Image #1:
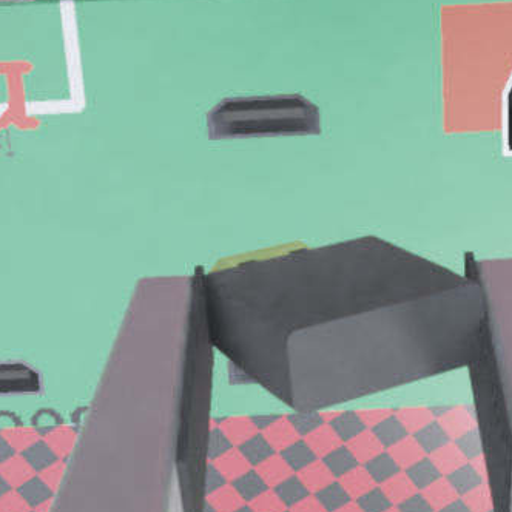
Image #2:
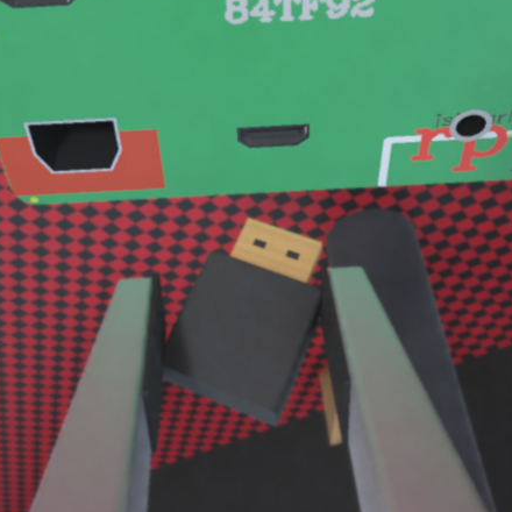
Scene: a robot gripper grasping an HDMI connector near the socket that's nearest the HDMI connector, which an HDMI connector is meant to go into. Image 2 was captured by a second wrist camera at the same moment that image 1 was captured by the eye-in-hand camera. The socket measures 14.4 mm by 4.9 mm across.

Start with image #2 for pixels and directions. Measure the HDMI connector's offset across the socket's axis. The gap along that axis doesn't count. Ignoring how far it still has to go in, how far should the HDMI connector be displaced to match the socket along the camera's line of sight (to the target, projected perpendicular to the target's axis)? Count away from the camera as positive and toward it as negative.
+6.1 mm

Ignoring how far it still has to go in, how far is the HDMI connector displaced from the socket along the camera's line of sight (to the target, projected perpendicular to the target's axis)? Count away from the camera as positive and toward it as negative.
-6.1 mm

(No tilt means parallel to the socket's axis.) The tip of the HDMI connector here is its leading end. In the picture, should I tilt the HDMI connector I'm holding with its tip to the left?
Yes

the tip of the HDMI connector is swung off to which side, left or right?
right

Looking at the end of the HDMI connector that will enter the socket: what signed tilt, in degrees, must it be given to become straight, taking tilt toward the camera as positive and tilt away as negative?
-9°

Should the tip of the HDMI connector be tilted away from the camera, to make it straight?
Yes

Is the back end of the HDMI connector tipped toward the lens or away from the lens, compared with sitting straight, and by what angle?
Away from the lens, 9°
